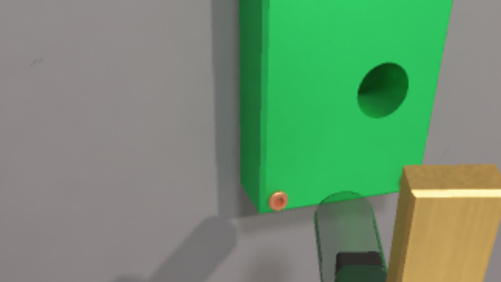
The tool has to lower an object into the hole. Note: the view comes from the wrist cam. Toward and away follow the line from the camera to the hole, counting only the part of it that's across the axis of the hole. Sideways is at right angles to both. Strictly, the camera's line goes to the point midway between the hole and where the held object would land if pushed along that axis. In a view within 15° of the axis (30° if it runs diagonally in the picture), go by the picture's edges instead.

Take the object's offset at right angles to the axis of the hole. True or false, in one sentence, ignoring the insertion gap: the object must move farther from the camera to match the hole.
True, it must move farther from the camera.
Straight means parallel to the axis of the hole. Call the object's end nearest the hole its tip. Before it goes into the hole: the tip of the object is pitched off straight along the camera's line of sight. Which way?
Away from the lens
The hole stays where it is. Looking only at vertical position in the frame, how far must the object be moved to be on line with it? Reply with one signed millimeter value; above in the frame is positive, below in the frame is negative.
+32.7 mm
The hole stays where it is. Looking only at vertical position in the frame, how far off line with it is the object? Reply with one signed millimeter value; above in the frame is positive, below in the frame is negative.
-32.7 mm
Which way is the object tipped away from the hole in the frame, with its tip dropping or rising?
rising
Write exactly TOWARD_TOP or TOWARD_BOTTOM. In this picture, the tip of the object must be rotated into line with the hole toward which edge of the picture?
TOWARD_BOTTOM
